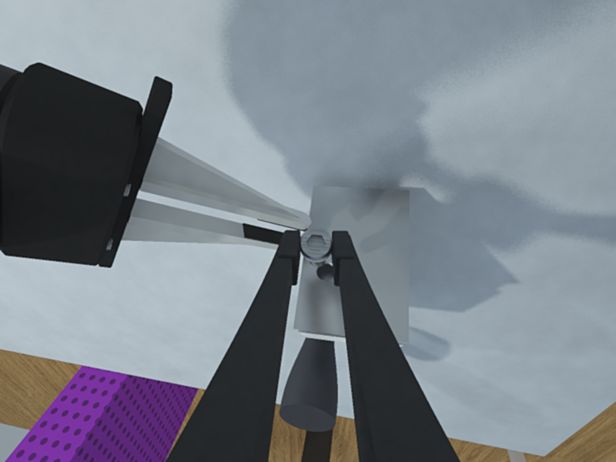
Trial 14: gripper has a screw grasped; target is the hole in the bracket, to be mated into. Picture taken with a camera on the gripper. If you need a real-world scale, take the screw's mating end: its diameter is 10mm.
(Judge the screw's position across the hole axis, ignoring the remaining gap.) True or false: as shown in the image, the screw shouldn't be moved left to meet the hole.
True

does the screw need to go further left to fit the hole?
no

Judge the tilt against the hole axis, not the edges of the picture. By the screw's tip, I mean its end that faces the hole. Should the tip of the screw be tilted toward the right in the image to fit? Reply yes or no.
yes

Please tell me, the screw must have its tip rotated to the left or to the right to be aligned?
To the right.

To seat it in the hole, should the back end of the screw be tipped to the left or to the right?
left

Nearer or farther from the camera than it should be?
farther

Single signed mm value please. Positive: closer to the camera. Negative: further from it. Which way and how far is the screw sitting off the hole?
-2

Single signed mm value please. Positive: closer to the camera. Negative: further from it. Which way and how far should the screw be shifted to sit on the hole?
2

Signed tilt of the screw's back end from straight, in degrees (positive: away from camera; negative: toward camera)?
-7°

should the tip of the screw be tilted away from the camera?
no
